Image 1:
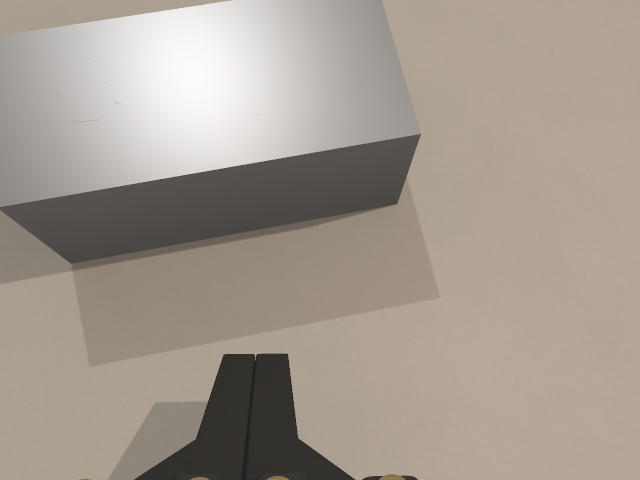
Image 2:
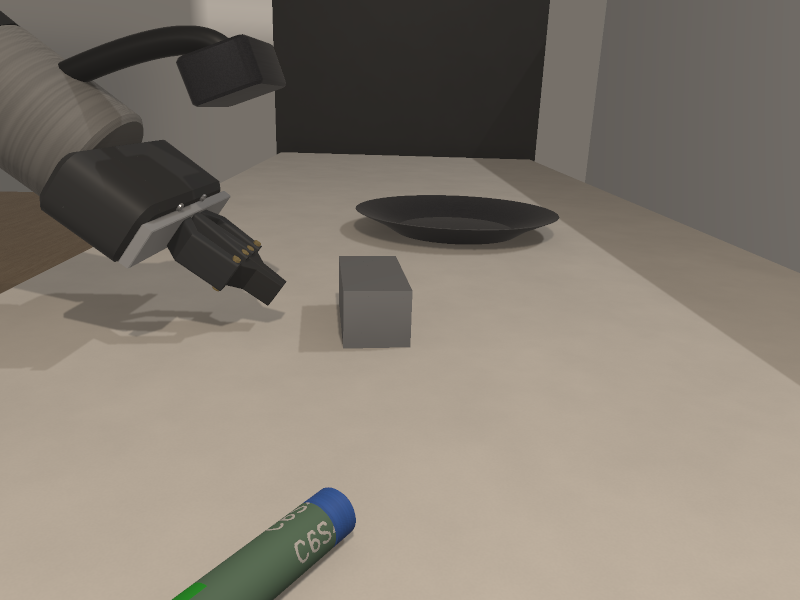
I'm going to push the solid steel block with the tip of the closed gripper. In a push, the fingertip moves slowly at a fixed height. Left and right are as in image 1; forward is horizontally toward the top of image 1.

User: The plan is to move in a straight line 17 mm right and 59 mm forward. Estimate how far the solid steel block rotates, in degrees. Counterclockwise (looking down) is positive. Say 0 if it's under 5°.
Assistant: 27

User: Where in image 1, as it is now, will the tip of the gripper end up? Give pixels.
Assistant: (349, 102)

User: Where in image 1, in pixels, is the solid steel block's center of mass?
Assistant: (215, 128)

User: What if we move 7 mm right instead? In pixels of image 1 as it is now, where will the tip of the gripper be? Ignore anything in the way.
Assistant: (300, 384)

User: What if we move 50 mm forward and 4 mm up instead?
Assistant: (265, 126)

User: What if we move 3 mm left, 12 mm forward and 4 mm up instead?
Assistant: (242, 315)
